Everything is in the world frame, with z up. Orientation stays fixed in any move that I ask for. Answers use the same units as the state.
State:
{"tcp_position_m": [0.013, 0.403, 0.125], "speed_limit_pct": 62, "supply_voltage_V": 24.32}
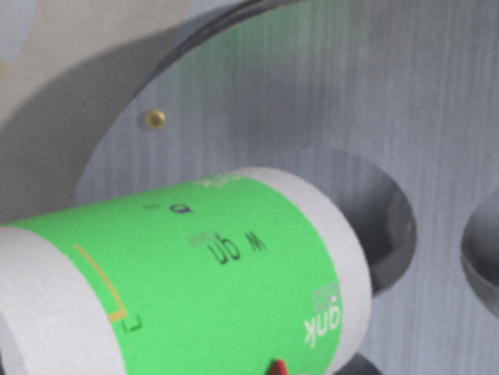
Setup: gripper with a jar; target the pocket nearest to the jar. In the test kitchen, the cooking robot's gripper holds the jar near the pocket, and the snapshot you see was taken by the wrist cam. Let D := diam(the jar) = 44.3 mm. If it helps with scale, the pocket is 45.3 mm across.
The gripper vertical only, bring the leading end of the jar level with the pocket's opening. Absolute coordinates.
[0.013, 0.403, 0.084]
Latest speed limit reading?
62%
